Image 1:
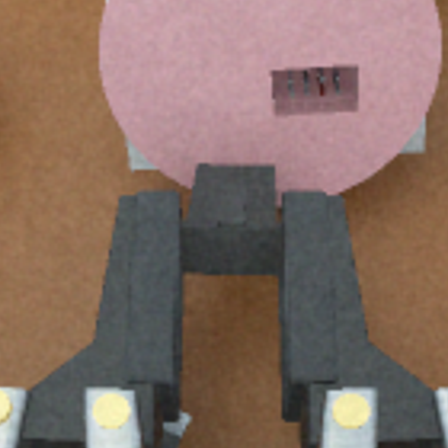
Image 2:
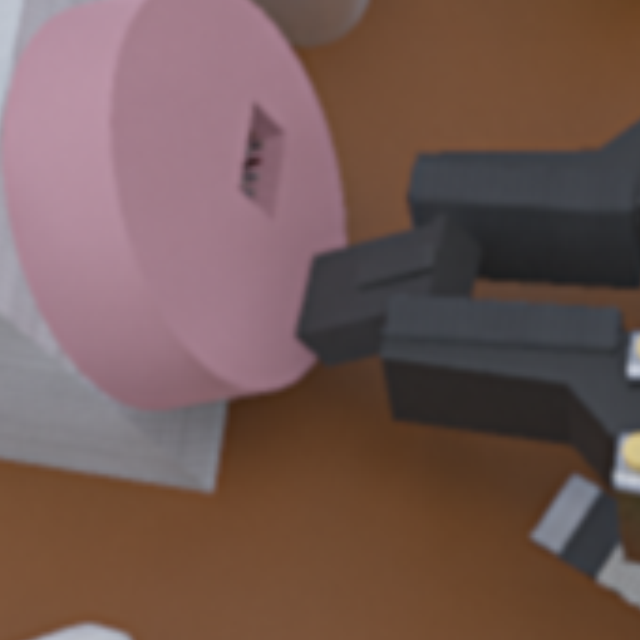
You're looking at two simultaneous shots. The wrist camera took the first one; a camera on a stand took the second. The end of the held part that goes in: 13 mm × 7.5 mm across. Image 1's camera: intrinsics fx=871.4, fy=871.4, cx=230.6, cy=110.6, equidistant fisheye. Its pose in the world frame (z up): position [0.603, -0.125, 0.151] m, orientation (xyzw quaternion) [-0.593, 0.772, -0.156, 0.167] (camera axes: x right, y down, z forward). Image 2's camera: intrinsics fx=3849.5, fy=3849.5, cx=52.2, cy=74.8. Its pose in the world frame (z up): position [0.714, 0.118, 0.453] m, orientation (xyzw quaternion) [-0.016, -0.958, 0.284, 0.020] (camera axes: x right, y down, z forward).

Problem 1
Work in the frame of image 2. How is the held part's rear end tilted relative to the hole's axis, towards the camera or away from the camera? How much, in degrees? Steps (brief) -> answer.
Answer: If it were straight, the held part would be seen about 59° from end-on
It's seen about 55° from end-on
Its rear end leans 59 - 55 = 4° towards the camera, so its tip points away from the camera
Answer: Towards, 4°
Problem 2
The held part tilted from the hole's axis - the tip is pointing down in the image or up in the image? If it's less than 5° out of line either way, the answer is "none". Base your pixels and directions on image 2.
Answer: none
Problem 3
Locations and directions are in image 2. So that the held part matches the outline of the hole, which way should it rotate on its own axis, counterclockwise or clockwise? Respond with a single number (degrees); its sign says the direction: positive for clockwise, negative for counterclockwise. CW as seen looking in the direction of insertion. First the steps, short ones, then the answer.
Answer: Across its tip, its midline runs from [308, 352] to [327, 270]
Matched to the hole, that would run from [311, 354] to [325, 268]
So it's rolled about 5° clockwise
Answer: -5
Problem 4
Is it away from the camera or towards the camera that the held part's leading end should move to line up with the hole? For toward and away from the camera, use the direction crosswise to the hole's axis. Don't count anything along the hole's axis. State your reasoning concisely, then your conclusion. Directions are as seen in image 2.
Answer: Image 2: tip at [318, 311], hole at [263, 161]
Image 1: tip at [236, 184], hole at [315, 91]
Let g be the gap along the axis, d the offset away from image 2's camera, and s the offset downward in image 2
s ≈ 20.6 mm
In image 2 it looks 2.5 mm out along the axis: 0.86 g + 0.52 d - 0.01 s = 2.5
In image 1 it looks 13.1 mm out along the axis: 0.44 g + 0.77 d + 0.46 s = 13.1
Solving: g = 0.5 mm, d = 4.4 mm
Answer: Towards
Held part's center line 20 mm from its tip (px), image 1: [231, 244]
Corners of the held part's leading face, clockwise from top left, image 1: [196, 162], [275, 164], [274, 204], [197, 203]
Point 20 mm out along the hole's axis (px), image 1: [325, 153]
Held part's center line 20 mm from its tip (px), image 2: [442, 280]
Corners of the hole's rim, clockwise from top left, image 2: [253, 101], [287, 133], [273, 221], [239, 189]
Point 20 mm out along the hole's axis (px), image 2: [394, 130]
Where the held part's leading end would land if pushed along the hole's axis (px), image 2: [314, 312]
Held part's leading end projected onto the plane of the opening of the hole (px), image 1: [236, 182]
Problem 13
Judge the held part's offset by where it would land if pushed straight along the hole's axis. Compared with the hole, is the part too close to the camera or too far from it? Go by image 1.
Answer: Too far
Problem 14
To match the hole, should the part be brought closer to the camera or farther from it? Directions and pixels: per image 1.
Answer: Closer
